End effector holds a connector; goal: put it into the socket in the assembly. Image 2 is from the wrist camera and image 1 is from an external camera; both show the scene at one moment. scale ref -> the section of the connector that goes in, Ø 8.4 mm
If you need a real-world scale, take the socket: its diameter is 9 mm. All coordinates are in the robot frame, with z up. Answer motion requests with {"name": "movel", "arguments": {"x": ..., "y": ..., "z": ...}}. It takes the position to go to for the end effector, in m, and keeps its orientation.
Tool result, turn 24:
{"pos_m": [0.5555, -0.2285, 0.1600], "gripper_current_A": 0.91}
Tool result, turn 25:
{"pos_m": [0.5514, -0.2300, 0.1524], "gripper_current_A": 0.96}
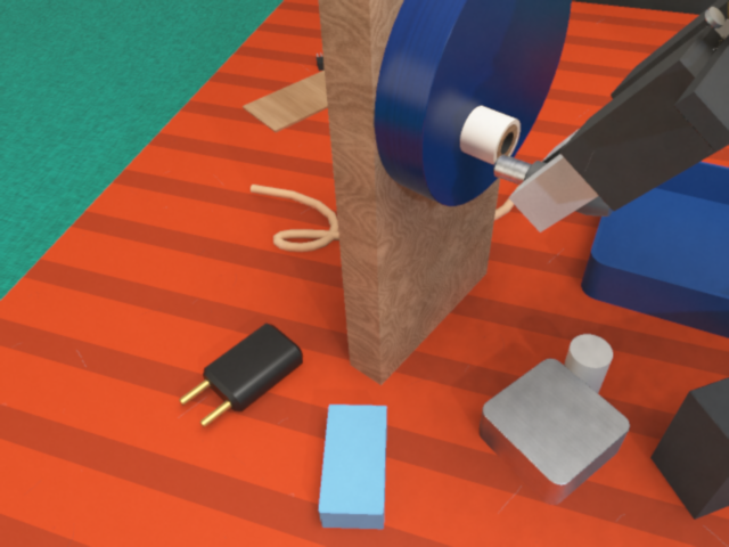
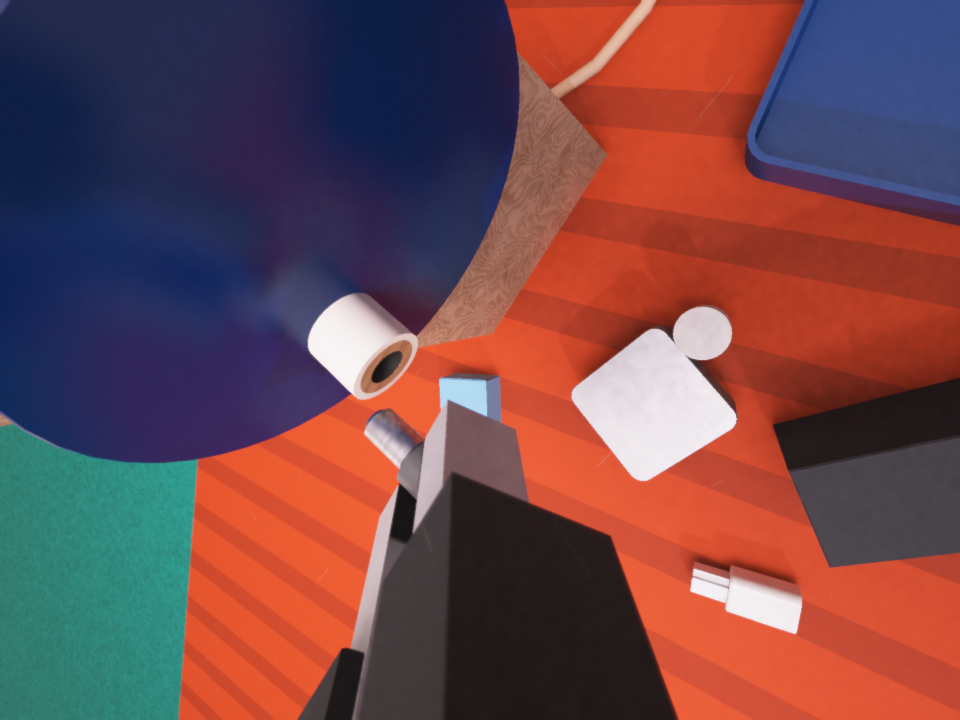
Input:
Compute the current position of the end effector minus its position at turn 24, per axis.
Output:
[-0.0041, -0.0015, -0.0076]

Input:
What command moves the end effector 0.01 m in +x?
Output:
{"name": "movel", "arguments": {"x": 0.5614, "y": -0.2300, "z": 0.1524}}

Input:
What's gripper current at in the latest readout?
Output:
0.96 A
